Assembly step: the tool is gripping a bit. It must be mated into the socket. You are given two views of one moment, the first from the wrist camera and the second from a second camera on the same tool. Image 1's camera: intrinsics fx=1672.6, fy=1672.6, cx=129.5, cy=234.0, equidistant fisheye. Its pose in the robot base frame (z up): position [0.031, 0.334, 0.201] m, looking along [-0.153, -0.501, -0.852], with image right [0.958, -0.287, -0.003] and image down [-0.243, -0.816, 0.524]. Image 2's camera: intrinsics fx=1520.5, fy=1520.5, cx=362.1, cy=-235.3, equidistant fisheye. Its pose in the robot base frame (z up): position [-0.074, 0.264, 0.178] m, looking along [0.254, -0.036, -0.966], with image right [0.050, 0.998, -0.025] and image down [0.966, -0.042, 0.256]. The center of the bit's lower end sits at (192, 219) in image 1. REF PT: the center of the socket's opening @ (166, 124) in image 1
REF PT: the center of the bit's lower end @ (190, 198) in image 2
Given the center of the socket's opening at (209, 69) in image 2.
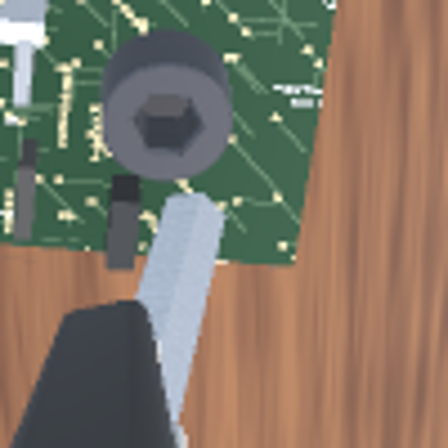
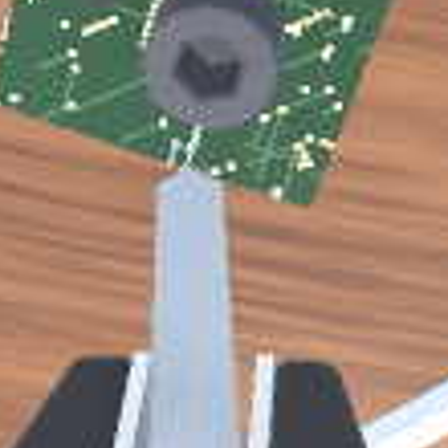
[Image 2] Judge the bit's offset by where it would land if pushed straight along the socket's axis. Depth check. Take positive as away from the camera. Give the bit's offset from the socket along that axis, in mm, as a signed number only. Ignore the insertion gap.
+2
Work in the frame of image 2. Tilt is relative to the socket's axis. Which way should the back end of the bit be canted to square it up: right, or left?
It should be canted left.
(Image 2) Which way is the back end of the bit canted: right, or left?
It's canted right.
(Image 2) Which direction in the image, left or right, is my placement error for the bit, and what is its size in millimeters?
Right, 2 mm
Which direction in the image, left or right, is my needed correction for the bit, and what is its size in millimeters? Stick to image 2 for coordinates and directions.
Left, 2 mm
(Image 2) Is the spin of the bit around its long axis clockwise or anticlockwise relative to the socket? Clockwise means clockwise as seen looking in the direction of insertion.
anticlockwise
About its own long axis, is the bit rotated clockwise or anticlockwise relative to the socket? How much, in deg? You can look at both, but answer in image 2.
anticlockwise, 19°
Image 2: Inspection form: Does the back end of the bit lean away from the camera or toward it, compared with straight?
The back end leans 8° toward the camera.
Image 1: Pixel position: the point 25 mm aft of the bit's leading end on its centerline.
(163, 325)
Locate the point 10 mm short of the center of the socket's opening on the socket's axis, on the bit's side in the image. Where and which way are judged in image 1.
(167, 163)
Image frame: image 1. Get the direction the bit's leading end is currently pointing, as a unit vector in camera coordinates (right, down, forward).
[0.15, -0.43, 0.89]
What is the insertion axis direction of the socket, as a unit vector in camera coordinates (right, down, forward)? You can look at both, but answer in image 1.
[0.00, -0.52, 0.85]
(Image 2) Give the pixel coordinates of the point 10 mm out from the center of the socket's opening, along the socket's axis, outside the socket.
(199, 108)
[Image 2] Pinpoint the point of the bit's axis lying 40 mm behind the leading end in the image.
(194, 396)
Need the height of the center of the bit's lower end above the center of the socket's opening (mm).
26 mm
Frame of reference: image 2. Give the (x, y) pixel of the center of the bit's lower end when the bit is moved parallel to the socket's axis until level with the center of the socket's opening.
(217, 90)
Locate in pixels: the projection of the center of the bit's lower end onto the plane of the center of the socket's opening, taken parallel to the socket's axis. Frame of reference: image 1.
(186, 114)
